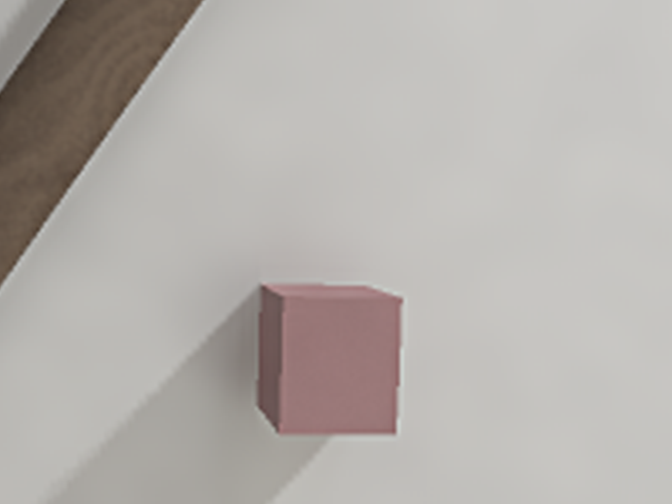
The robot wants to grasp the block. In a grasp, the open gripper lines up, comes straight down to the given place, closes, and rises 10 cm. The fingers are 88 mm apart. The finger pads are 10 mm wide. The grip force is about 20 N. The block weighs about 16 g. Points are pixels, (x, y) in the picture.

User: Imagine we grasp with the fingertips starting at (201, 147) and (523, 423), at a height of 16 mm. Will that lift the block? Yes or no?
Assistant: No
